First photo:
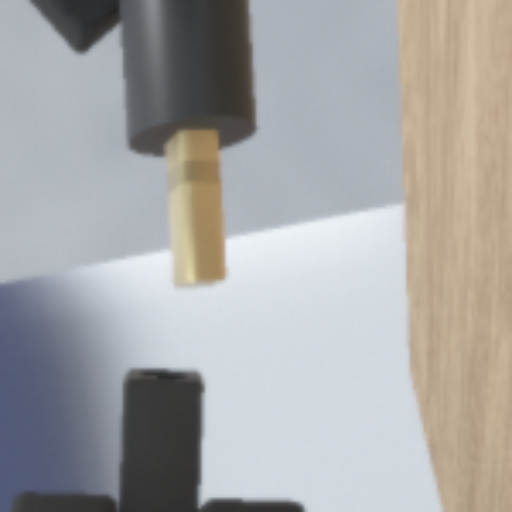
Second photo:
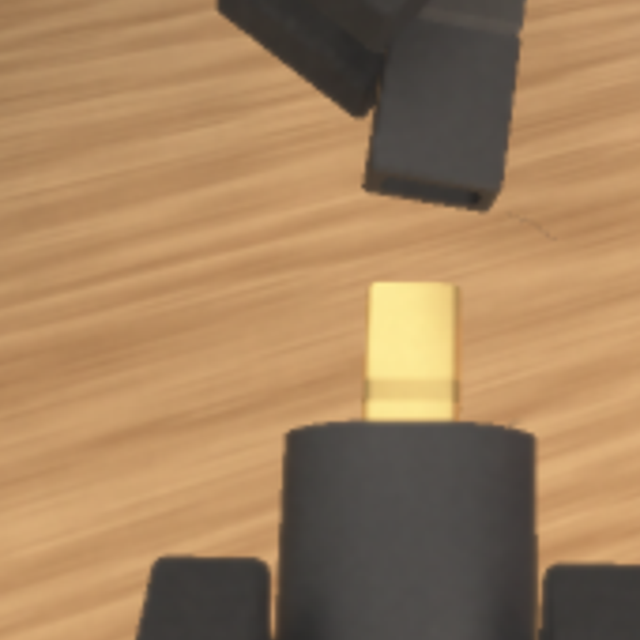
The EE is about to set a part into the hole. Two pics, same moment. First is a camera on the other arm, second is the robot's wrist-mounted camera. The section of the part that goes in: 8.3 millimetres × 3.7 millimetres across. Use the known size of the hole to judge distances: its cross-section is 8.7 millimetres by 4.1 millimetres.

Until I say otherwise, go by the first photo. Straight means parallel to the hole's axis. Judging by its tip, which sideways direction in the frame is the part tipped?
Right

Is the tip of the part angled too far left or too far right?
Too far right

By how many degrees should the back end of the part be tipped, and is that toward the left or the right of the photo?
5°, toward the right.

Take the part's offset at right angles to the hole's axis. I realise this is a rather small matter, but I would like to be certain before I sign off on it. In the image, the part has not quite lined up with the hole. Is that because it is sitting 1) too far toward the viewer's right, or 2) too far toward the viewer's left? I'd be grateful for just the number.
1

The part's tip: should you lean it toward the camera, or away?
away

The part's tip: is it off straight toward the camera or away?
Toward, by 6°.

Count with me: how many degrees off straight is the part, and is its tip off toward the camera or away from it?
6 degrees, toward the camera.
